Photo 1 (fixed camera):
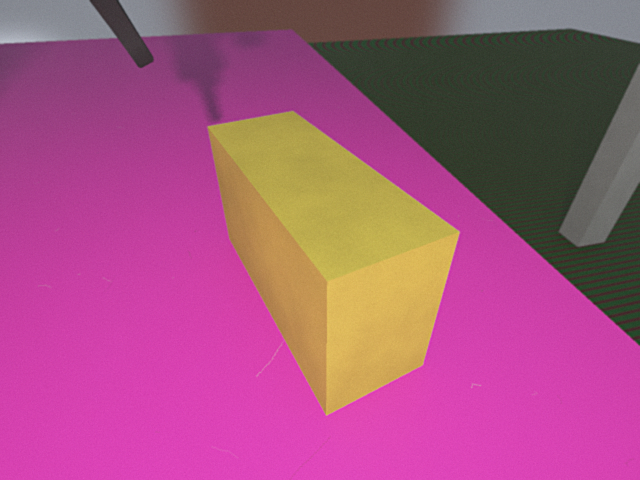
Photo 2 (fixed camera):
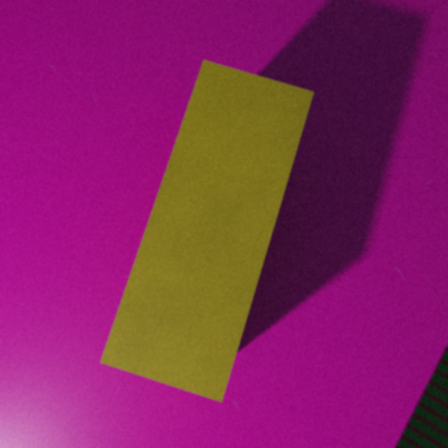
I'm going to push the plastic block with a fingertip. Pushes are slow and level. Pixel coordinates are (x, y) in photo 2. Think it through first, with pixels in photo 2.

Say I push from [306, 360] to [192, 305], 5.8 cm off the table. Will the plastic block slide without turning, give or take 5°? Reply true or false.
Center of mass: [214, 232]
Looking along the push, its line passes 3.7 cm left of the center of mass.
Pushing on the left turns it clockwise.
Answer: false
